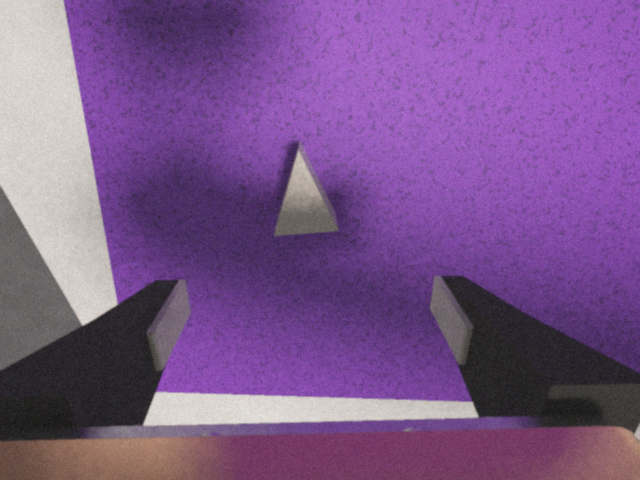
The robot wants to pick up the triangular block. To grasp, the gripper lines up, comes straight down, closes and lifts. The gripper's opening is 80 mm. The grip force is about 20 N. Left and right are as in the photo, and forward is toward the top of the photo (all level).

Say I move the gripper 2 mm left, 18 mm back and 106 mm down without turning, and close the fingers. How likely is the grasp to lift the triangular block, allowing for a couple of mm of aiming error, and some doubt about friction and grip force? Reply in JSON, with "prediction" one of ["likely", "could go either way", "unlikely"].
{"prediction": "could go either way"}

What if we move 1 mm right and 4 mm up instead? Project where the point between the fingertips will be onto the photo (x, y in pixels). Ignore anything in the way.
[314, 301]

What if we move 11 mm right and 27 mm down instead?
[337, 256]
